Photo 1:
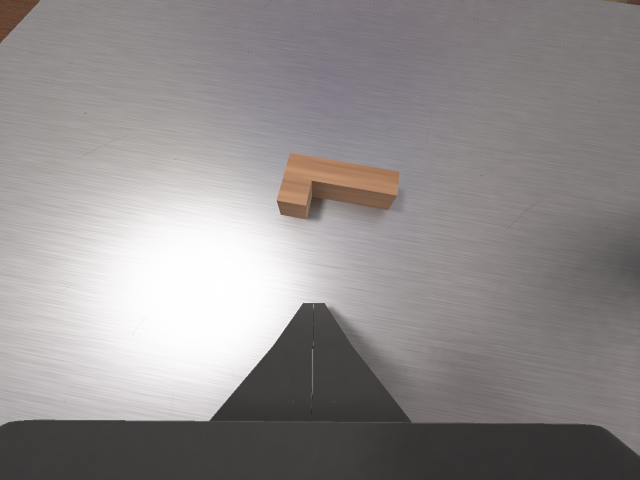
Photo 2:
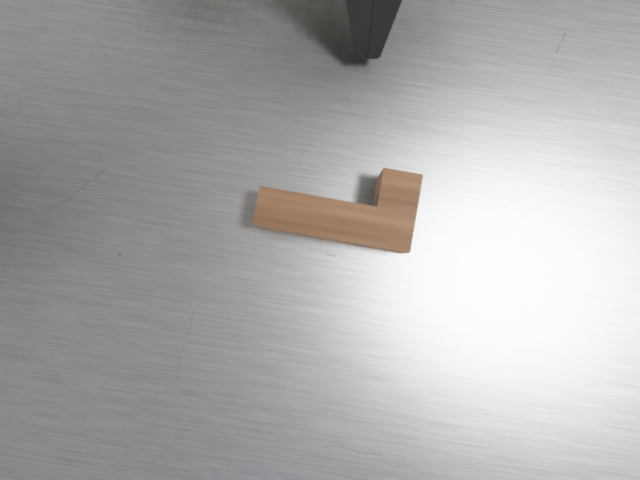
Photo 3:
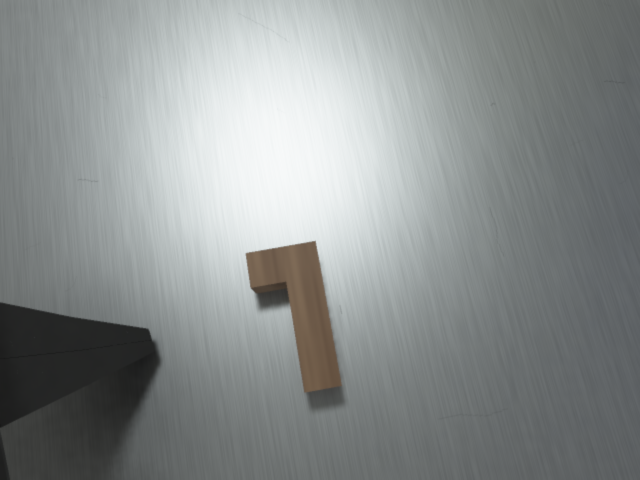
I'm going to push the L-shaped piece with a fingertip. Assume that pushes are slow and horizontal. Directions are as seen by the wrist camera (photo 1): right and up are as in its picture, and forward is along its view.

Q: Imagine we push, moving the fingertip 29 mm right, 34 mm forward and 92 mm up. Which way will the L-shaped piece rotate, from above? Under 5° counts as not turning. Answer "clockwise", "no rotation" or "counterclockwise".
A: counterclockwise

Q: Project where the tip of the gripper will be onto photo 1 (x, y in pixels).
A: (356, 164)

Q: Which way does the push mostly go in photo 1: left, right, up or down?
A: up
